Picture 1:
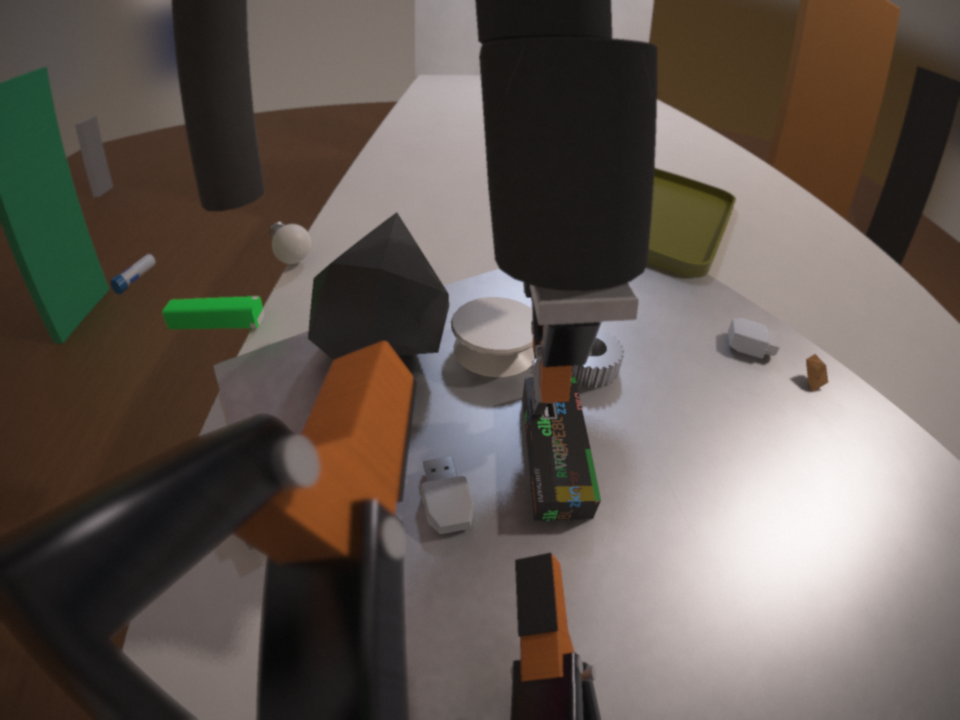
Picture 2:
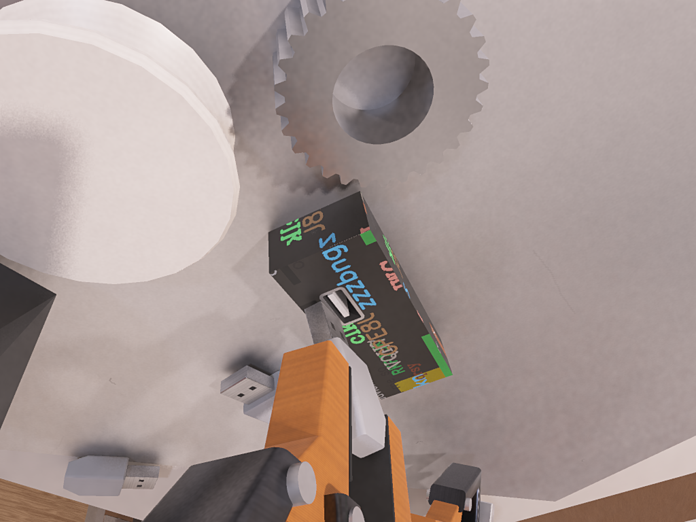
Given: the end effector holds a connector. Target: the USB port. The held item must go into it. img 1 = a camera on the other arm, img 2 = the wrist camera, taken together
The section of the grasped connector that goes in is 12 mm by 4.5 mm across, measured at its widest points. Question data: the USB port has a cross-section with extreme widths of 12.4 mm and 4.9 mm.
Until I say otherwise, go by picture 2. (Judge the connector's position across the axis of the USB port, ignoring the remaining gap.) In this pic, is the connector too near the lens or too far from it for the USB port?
Too far
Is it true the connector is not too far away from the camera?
No
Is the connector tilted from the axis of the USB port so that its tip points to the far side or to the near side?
Near side
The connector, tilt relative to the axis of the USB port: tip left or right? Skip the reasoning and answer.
Left
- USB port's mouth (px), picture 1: (548, 407)
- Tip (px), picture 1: (537, 404)
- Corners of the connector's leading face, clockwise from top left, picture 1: (531, 393), (541, 393), (543, 415), (533, 415)
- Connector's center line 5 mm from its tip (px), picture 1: (539, 397)
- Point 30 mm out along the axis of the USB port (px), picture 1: (558, 354)
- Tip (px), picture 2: (323, 315)
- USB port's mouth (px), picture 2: (342, 307)
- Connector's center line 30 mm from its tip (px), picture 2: (359, 436)
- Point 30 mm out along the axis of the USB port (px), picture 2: (362, 426)
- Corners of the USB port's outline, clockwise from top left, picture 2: (322, 296), (341, 288), (361, 317), (344, 323)
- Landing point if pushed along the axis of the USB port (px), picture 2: (322, 312)
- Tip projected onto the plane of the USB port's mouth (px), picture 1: (536, 405)
